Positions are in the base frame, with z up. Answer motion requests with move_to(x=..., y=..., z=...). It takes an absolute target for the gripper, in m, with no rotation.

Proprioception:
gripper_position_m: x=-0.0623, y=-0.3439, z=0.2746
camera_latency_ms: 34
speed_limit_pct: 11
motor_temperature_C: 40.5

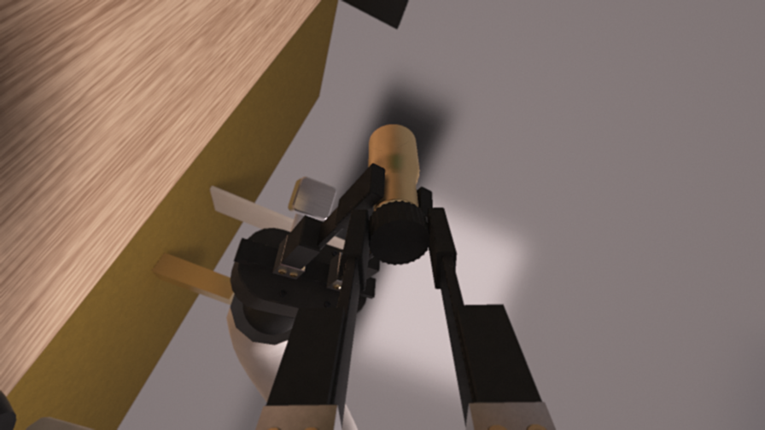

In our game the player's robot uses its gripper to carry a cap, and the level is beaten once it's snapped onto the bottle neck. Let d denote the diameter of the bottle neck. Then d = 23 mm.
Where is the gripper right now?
x=-0.0623, y=-0.3439, z=0.2746
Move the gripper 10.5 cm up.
move_to(x=-0.0623, y=-0.3439, z=0.3796)
